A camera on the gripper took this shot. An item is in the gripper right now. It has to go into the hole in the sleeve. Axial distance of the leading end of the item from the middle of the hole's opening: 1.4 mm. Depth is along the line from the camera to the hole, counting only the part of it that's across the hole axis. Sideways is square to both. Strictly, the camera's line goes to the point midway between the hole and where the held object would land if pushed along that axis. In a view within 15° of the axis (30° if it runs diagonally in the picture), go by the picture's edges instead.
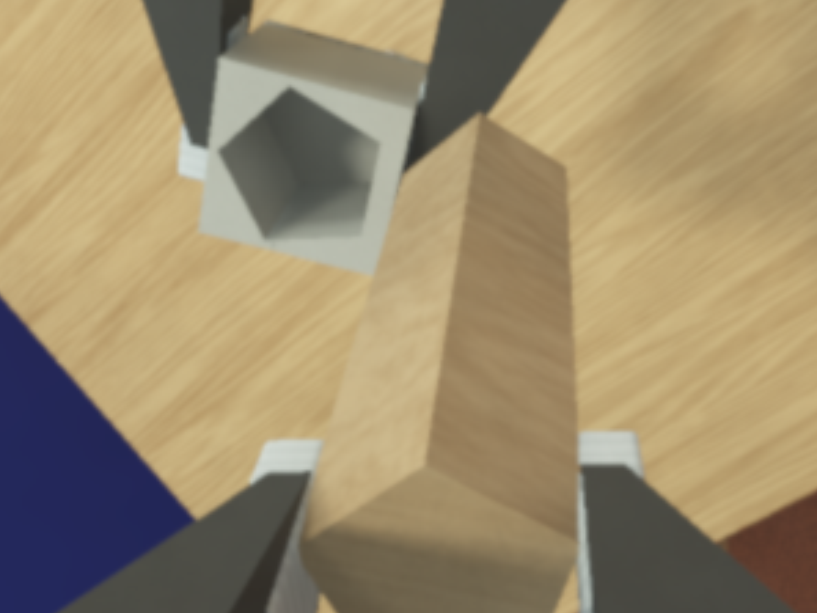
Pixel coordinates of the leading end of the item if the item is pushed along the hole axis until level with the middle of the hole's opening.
(486, 193)

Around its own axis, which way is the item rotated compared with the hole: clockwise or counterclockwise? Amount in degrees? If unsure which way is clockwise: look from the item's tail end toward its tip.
Counterclockwise, 1 degree

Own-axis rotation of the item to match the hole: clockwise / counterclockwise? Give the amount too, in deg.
Clockwise, 1 degree

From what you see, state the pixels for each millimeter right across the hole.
5.9

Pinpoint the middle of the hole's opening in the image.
(302, 173)

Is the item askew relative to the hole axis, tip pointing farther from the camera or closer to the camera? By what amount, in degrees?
Closer, 5 degrees

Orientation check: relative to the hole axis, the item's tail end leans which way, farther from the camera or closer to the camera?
Farther

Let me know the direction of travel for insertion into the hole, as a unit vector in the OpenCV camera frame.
[0.03, -0.50, 0.86]

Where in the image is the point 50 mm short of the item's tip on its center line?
(467, 352)

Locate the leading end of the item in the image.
(486, 196)
